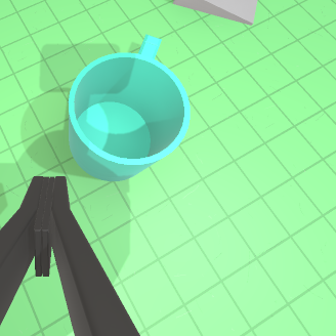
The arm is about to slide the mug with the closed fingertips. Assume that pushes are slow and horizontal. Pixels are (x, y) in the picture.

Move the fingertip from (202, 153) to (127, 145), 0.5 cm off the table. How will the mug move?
It slides, and turns clockwise by about 15° (seen from above).
